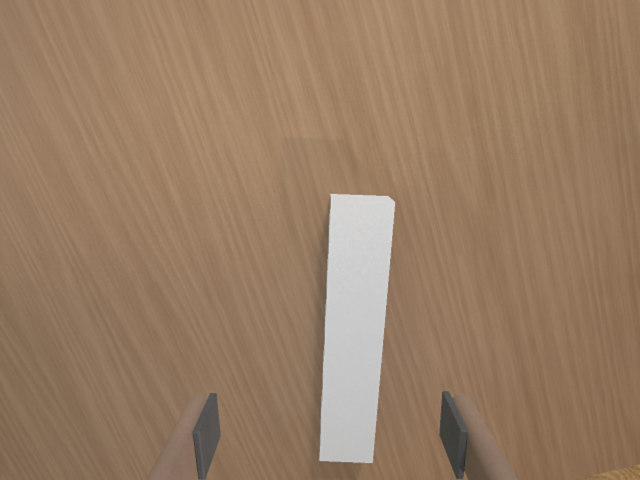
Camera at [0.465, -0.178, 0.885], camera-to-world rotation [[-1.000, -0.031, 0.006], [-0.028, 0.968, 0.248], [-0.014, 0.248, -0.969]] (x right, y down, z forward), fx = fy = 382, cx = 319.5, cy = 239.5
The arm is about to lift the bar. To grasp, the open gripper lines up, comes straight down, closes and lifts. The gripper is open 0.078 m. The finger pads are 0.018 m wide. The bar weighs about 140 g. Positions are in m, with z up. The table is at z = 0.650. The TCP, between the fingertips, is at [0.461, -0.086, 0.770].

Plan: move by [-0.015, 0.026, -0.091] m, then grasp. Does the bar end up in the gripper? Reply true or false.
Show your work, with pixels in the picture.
Open fingertips: [285, 346] and [415, 345]
Their height above the table: 0.028 m
Way in: clear.
Between the pads: nothing. They close 0.004 m short of it.
Answer: false

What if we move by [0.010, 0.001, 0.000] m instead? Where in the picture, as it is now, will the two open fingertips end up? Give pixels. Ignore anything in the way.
[190, 415] and [411, 414]

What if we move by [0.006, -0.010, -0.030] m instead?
[223, 343] and [408, 341]
